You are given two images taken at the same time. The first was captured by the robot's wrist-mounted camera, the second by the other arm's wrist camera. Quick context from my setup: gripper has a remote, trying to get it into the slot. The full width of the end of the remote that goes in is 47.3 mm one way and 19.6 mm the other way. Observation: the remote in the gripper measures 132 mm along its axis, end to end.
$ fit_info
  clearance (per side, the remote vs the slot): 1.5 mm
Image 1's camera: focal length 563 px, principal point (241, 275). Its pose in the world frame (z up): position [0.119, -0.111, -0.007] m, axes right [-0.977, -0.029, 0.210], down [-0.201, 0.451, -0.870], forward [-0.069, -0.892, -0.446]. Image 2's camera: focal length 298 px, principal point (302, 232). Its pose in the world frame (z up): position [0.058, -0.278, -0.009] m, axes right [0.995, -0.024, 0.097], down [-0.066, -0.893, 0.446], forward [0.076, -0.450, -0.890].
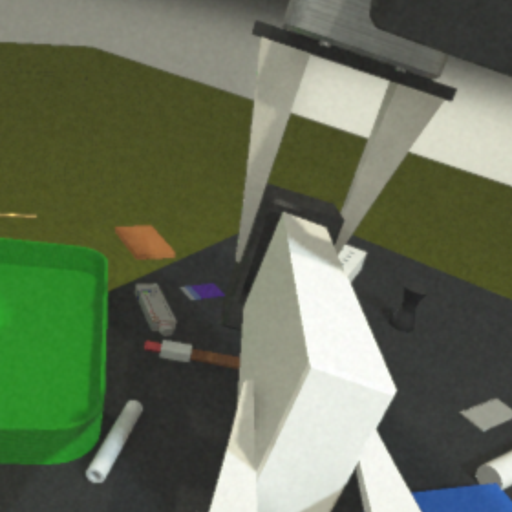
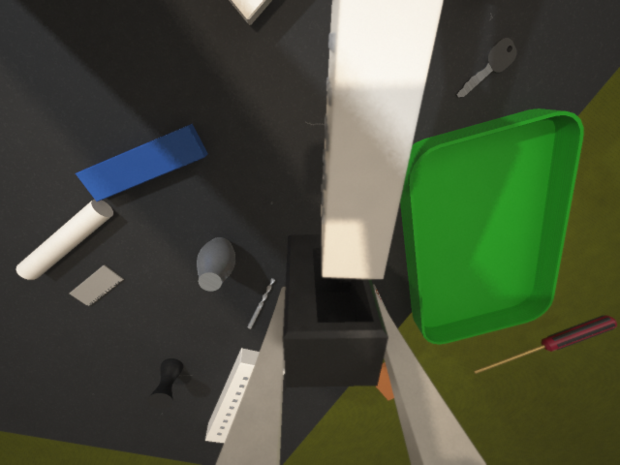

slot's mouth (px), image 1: (275, 264)
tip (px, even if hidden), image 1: (283, 268)
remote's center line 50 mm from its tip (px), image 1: (289, 314)
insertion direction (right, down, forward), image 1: [0.00, -0.35, 0.94]
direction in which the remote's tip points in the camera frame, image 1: [0.03, -0.34, 0.94]
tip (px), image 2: (346, 238)
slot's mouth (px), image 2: (338, 279)
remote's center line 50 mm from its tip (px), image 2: (362, 101)
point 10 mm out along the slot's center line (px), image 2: (339, 263)
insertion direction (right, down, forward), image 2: [0.01, 0.83, 0.55]
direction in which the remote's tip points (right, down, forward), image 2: [-0.01, 0.83, 0.55]
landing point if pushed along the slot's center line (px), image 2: (342, 293)
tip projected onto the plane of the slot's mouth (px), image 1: (279, 248)
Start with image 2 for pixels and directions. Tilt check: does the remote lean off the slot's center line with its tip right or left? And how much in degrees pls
left, 1 deg
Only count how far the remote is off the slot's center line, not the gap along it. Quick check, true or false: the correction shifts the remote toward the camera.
False
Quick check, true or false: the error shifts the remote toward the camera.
True
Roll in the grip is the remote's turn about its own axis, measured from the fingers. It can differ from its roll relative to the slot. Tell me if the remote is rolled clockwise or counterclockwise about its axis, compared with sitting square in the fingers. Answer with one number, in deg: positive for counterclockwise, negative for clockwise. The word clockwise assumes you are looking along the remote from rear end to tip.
-22
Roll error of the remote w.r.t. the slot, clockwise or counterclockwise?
clockwise
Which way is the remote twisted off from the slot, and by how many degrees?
Clockwise, 3°
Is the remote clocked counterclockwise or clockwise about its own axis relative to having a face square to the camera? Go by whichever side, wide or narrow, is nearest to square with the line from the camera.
counterclockwise
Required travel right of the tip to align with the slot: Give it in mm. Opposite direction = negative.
-2.0
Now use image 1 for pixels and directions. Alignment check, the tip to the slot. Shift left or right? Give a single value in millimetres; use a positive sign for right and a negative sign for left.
-3.6
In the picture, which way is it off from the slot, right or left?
right
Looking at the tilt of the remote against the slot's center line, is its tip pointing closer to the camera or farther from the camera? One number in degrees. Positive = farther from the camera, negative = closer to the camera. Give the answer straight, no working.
1
